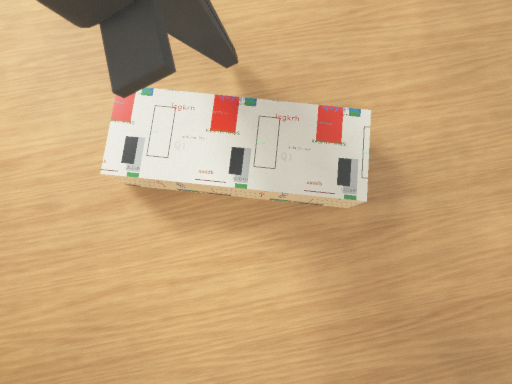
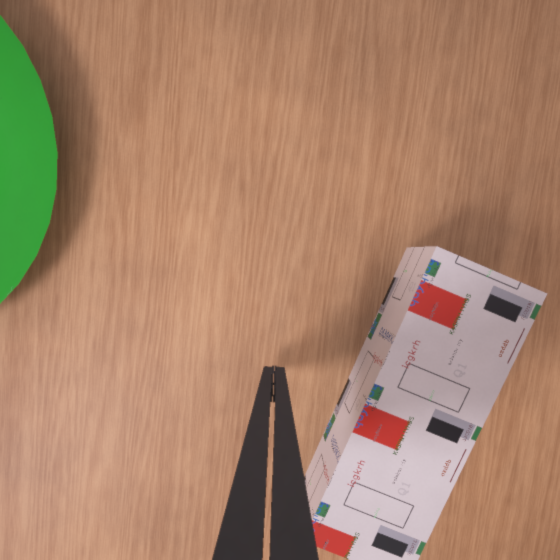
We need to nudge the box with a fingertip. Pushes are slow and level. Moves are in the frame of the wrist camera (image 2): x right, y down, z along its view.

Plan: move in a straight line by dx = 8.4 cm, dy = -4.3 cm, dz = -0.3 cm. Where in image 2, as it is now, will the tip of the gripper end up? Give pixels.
[439, 289]

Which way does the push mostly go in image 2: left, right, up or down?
right

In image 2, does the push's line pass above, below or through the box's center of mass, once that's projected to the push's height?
Above it

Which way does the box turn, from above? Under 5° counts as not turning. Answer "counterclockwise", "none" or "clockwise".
clockwise

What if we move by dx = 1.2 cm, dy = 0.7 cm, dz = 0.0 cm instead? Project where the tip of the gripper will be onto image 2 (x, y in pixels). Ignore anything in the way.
[296, 386]
